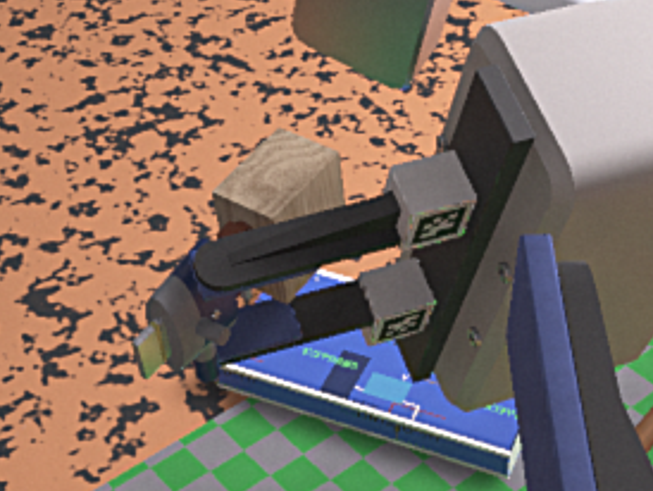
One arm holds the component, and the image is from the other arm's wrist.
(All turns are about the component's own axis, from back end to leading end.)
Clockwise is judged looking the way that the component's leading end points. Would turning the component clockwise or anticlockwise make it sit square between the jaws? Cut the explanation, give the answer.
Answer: anticlockwise

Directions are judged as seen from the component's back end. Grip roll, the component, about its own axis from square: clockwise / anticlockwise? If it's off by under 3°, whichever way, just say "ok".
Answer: clockwise

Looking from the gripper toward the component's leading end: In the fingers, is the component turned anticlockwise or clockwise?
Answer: clockwise
